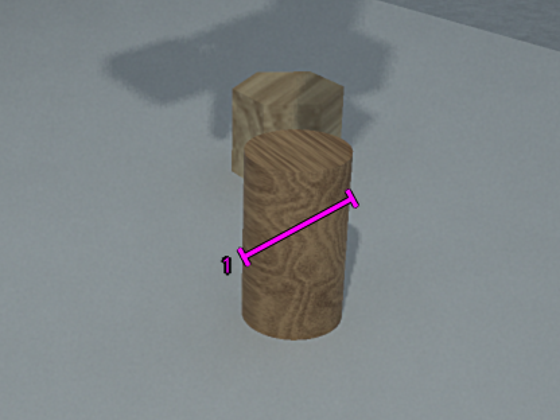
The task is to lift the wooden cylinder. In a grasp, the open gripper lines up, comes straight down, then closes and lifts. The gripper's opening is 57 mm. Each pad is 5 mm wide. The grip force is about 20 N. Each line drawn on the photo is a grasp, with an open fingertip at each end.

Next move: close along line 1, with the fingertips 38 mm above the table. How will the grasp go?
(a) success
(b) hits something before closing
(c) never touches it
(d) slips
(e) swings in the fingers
a
